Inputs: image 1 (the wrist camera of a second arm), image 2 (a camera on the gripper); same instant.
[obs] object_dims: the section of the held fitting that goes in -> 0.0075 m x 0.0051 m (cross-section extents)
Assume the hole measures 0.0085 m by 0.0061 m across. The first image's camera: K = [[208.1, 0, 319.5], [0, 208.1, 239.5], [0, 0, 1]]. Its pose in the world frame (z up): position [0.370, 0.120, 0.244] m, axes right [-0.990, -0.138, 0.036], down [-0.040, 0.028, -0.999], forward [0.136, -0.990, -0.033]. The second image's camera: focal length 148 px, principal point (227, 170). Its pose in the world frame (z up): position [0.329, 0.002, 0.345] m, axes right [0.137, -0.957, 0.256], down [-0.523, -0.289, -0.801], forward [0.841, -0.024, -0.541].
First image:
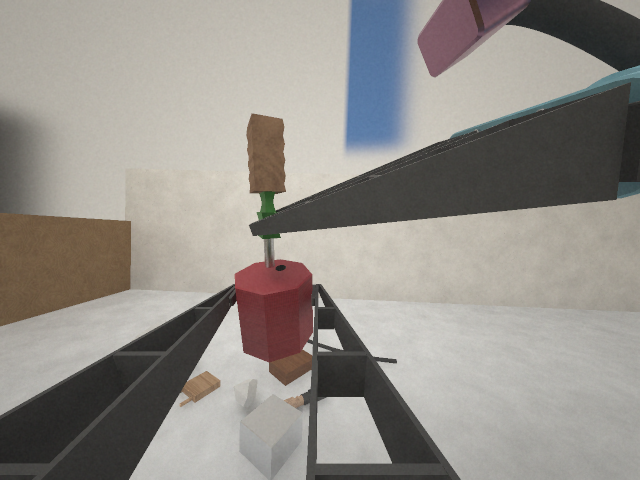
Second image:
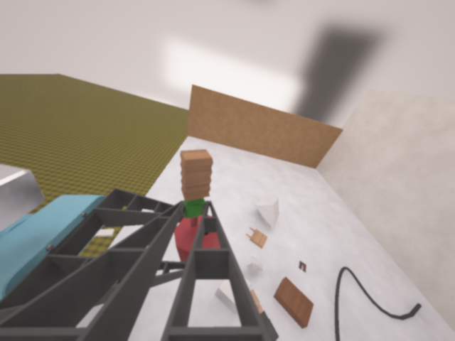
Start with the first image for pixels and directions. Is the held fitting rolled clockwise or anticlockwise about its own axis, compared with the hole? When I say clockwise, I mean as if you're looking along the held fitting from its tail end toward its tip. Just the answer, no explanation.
Anticlockwise
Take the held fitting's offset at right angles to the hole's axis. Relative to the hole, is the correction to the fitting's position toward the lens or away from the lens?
Away from the lens
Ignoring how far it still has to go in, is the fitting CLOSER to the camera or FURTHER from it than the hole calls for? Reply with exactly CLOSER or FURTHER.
CLOSER
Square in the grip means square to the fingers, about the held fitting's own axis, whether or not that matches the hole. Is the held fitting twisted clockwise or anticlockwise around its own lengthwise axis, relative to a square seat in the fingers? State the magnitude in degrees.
Unclear from this view: probably between 12 deg anticlockwise and 40 deg anticlockwise. A closer look or another angle would help.
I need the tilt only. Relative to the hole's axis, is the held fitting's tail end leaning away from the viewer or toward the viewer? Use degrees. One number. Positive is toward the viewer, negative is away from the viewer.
-8
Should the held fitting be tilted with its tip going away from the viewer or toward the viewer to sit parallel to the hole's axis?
Away
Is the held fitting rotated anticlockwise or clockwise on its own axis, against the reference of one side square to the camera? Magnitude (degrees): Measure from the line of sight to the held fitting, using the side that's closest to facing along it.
Hard to tell from this view: somewhere between 18 deg clockwise and 15 deg anticlockwise. I'd look again from closer, or from another side.
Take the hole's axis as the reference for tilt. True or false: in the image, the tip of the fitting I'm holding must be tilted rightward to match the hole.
True
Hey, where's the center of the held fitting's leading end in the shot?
(269, 266)
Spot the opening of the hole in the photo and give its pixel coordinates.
(280, 267)
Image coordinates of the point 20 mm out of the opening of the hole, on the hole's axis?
(278, 234)
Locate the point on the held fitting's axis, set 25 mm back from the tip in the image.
(267, 219)
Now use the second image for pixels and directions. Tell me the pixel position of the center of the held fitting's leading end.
(194, 225)
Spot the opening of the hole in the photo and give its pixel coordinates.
(204, 232)
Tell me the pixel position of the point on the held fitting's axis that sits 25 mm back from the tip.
(194, 205)
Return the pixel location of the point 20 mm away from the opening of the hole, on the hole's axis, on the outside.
(202, 217)
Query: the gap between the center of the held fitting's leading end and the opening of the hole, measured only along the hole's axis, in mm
5.2
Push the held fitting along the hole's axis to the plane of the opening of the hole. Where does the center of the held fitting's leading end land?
(194, 228)
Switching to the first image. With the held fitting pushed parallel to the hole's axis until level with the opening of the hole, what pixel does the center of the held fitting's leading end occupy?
(270, 274)
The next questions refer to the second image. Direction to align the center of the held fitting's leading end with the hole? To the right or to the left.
Right
